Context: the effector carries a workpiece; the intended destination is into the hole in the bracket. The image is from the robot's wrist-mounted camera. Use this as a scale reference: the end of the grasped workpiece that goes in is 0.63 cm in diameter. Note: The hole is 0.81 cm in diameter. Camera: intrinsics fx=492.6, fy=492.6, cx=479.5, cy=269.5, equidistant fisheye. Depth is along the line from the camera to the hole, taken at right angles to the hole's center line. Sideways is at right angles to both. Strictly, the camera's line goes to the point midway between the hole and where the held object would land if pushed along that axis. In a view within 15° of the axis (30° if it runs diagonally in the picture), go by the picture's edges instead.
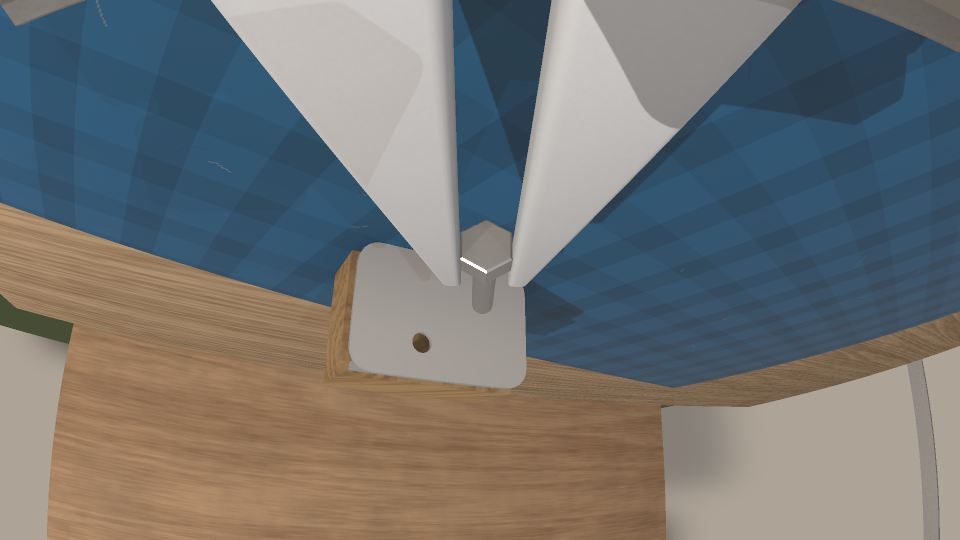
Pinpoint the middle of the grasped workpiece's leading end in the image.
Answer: [482, 304]

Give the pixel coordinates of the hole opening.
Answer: [422, 342]

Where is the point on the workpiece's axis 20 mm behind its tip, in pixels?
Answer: [484, 278]

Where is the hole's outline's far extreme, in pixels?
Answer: [430, 337]

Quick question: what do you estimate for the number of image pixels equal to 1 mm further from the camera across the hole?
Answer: 2.3

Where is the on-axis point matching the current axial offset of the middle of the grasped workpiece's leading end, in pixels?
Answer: [481, 308]

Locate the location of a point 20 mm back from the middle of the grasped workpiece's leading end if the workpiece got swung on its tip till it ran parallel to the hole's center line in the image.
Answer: [518, 282]

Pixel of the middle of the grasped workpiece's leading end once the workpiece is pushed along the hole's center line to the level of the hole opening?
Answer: [423, 339]

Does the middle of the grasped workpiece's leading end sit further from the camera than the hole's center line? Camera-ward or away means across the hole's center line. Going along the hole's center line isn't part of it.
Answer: yes

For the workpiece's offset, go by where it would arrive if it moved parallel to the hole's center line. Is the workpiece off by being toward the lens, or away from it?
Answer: Away from the lens, 1.1 mm.

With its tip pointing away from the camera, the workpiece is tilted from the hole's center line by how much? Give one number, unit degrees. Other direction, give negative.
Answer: 23

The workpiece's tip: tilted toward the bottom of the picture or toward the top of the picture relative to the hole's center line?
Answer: down

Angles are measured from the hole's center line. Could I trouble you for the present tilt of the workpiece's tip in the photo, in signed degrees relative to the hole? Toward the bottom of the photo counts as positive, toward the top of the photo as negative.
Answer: +16°
